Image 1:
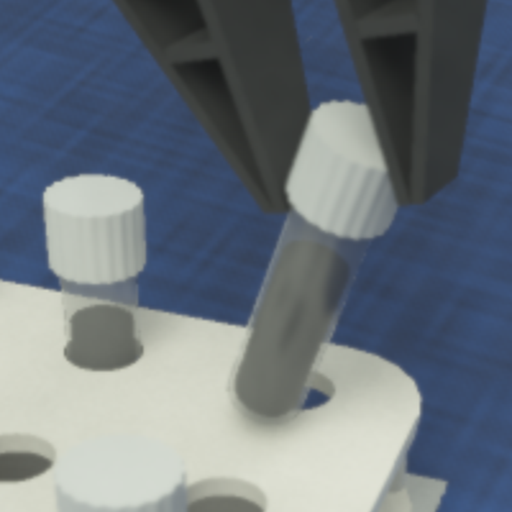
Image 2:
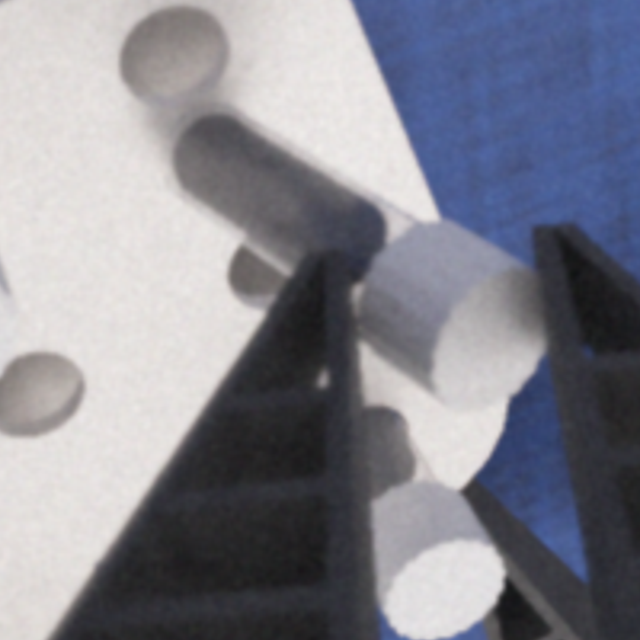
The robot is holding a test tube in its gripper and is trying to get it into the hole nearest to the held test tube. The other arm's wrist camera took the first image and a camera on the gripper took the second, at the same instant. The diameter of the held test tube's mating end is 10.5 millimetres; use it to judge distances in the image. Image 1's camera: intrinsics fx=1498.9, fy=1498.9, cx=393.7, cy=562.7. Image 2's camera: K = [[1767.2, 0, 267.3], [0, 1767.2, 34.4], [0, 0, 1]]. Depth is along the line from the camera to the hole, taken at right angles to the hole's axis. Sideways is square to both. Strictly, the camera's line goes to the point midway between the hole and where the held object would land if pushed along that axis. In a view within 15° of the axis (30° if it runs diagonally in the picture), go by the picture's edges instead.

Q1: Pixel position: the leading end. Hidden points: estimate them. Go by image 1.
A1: (262, 400)
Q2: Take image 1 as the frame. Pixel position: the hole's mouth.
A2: (294, 388)
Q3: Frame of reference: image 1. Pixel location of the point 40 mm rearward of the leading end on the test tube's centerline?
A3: (358, 153)
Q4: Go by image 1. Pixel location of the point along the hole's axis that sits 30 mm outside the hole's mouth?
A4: (299, 188)
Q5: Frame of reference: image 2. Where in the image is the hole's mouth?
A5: (174, 57)
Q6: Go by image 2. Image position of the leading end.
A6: (201, 149)
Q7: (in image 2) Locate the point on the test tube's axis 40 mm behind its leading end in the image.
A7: (473, 327)
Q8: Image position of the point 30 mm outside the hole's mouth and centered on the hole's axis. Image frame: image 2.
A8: (267, 217)
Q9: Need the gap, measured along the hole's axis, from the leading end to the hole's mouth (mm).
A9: 3.0 mm
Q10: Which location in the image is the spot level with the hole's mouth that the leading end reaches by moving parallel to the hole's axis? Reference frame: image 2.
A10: (193, 134)
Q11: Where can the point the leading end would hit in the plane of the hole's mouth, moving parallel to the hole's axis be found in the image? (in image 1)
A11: (262, 419)
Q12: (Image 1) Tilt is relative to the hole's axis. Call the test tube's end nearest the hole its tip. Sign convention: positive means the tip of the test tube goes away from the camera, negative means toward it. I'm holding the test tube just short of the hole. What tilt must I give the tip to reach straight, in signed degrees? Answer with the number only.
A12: -9
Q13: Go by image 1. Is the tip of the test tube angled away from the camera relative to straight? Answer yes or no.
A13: yes
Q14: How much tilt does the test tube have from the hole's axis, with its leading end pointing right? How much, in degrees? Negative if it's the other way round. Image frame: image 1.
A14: -16
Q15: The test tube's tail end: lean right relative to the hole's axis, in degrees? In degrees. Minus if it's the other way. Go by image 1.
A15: 16
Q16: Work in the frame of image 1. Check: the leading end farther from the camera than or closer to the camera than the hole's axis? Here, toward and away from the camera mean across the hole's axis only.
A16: closer
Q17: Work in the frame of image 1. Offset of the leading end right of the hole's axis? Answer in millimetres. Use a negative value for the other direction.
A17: -4.4
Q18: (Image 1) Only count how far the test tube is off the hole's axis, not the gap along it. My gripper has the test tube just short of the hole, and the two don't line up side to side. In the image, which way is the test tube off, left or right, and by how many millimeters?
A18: Left, 4.4 mm
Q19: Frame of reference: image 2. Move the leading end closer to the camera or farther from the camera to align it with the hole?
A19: closer
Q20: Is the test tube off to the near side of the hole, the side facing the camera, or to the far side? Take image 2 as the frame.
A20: far
